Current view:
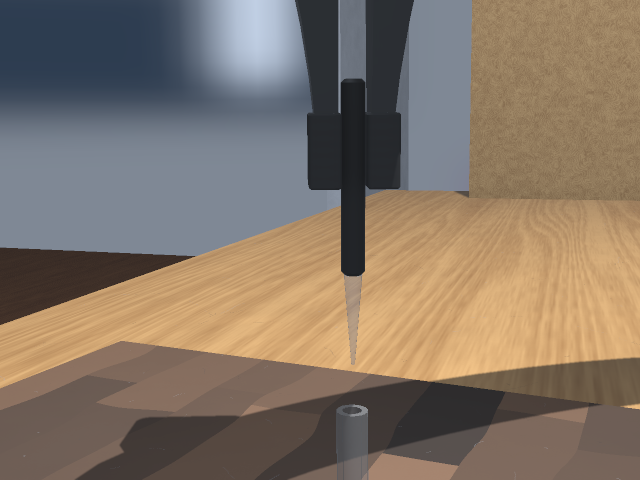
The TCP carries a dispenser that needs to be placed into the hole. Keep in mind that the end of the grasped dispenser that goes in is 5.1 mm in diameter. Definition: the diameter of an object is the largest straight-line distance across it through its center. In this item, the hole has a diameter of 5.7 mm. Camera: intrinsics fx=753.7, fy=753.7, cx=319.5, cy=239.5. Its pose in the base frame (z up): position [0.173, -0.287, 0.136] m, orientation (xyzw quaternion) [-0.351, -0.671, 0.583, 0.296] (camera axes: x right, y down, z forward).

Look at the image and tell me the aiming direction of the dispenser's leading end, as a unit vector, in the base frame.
[-0.03, -0.03, -1.00]

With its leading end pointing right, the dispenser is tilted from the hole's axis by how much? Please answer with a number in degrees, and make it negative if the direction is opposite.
0

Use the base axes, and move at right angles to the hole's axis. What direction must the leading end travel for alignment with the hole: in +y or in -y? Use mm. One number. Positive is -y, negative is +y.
3.7

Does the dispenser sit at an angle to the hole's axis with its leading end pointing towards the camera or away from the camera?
away

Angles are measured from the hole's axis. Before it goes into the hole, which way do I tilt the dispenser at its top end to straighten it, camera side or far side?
Far side

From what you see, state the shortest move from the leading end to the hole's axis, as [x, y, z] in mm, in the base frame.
[-5.0, -3.7, 0.0]

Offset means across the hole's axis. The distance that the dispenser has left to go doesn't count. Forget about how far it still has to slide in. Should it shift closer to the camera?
No

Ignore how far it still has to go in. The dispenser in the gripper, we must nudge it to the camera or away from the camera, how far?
Away from the camera, 6.2 mm.

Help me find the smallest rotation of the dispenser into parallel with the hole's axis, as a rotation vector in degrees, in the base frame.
[2, -2, 0]

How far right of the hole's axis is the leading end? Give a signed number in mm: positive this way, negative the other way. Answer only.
0.3

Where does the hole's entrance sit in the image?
(352, 410)

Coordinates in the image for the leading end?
(353, 364)

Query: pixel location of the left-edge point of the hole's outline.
(342, 410)

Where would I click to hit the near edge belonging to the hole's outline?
(352, 413)

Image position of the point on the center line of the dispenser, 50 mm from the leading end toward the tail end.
(353, 189)

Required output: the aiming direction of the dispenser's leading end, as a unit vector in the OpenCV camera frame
[0.01, 0.98, 0.19]

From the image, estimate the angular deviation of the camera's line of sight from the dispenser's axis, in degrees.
70°

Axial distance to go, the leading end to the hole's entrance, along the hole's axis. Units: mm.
16.1 mm

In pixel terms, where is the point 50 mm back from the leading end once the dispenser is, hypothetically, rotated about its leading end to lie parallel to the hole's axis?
(351, 188)

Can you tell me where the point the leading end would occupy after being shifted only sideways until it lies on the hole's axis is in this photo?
(351, 357)

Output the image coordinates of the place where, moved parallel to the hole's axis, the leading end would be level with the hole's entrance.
(353, 418)
